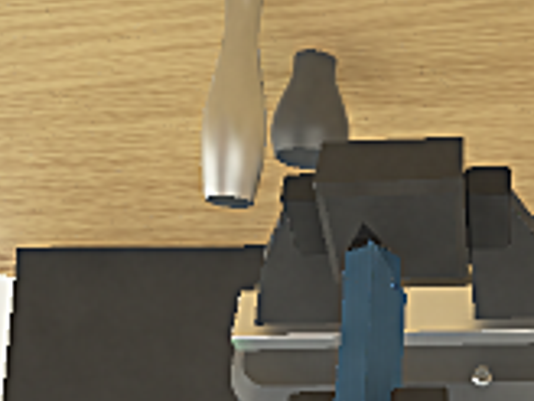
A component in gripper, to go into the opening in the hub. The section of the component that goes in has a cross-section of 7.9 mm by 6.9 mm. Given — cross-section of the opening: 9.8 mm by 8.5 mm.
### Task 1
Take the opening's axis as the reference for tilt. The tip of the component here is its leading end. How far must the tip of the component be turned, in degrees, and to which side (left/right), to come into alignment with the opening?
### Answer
2 degrees, right
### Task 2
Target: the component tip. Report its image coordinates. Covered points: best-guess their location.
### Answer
(378, 255)
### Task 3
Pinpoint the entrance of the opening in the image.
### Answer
(366, 244)
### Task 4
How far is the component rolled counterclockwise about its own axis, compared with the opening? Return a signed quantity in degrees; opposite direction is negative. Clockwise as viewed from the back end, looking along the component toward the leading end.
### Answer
19
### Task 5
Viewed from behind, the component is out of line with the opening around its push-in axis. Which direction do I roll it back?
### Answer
Clockwise
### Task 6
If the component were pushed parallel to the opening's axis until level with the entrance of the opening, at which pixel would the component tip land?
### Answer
(378, 249)
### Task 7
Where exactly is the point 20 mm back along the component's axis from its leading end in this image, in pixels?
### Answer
(373, 329)
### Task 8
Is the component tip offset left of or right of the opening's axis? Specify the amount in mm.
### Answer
2.5 mm right
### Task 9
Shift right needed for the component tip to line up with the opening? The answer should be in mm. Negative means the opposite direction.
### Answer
-2.5
